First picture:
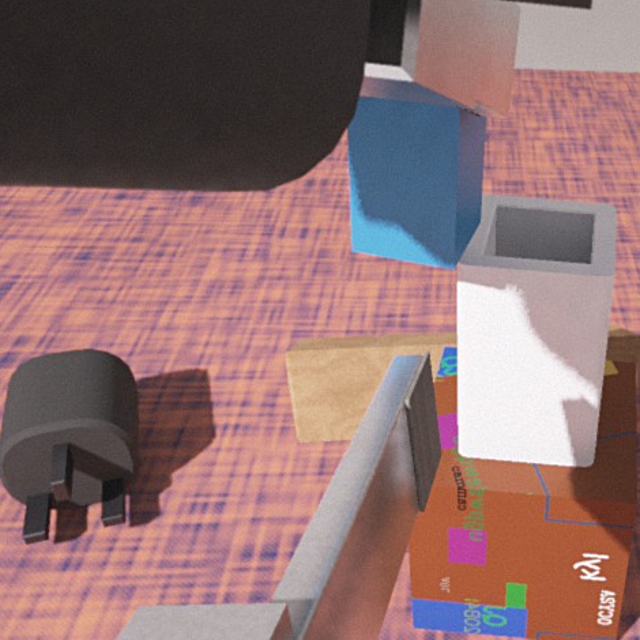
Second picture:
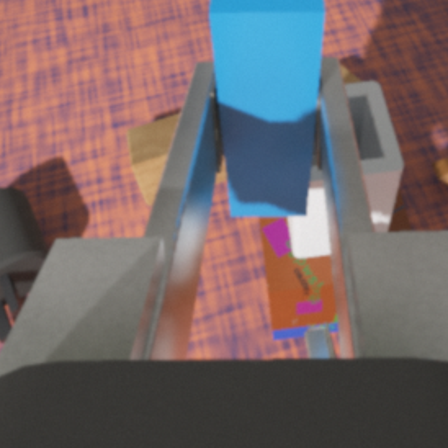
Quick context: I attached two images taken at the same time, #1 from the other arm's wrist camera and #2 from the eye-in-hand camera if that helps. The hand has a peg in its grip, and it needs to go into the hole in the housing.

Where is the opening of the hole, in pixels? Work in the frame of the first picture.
(541, 232)
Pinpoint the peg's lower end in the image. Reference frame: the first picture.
(419, 236)
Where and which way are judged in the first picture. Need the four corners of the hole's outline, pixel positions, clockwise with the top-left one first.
(496, 204), (594, 212), (591, 263), (483, 254)
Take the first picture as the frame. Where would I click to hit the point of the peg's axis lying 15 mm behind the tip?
(419, 174)
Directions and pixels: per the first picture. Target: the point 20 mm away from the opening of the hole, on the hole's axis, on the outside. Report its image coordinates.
(545, 158)
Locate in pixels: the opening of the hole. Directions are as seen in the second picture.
(337, 128)
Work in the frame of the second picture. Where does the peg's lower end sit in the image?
(268, 182)
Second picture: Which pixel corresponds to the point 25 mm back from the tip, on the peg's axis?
(268, 137)
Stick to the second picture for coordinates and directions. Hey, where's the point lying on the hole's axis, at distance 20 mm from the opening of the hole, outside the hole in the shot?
(340, 94)
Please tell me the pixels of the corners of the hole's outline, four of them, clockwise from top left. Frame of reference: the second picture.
(295, 103), (366, 94), (383, 156), (306, 166)
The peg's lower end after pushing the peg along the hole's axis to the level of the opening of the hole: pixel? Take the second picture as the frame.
(269, 195)
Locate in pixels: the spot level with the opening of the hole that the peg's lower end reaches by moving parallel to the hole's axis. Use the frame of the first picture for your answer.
(420, 268)
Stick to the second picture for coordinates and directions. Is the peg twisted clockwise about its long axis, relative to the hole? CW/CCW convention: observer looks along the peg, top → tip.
Yes
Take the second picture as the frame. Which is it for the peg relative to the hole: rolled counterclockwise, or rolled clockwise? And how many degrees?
Clockwise, 7 degrees
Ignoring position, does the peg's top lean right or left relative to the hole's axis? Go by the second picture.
Right
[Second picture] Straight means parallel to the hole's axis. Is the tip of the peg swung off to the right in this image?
No.
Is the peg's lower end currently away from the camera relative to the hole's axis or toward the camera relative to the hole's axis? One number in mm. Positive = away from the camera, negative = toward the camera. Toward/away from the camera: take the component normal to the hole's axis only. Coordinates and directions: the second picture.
-25.6
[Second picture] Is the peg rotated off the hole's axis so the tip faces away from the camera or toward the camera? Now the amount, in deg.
Toward, 1 degree
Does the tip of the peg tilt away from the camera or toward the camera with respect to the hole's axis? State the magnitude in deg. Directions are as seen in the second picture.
Toward, 1 degree
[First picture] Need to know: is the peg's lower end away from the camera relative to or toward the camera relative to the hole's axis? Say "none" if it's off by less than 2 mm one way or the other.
Toward
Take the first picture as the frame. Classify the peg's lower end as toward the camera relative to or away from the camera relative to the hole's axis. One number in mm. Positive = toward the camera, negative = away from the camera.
18.1
